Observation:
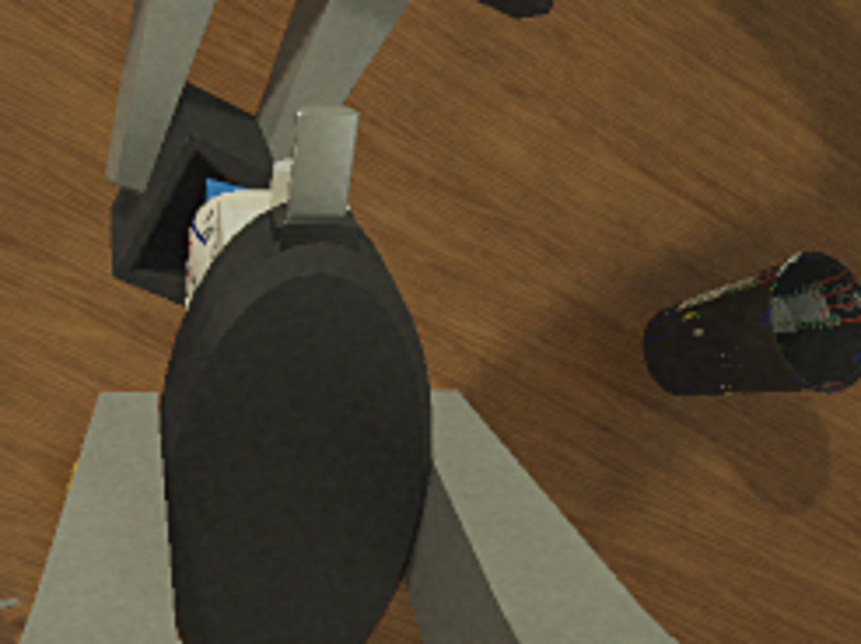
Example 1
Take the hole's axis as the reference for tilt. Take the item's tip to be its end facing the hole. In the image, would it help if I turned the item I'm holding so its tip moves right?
No
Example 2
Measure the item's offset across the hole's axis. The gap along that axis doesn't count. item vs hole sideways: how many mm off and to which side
7.4 mm, right
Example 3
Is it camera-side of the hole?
Yes.
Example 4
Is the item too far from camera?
No
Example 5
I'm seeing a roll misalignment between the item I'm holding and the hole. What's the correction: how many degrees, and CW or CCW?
25° CW
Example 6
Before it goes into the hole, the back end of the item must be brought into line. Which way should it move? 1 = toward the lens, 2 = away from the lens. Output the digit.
2
